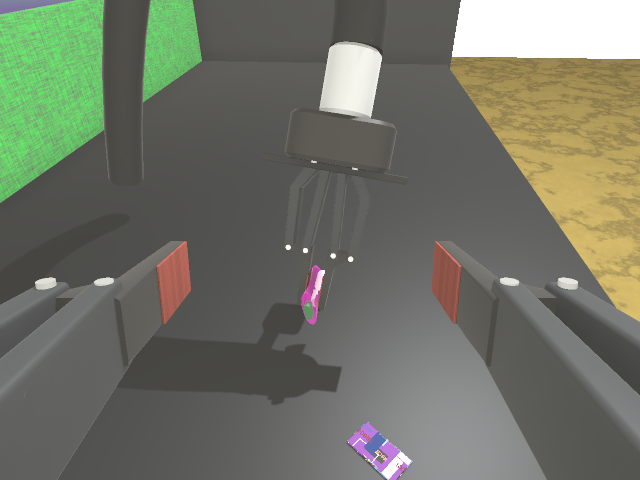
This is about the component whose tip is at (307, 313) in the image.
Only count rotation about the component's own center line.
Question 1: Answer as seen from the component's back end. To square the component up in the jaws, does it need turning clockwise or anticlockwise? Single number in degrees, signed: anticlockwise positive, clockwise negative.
19
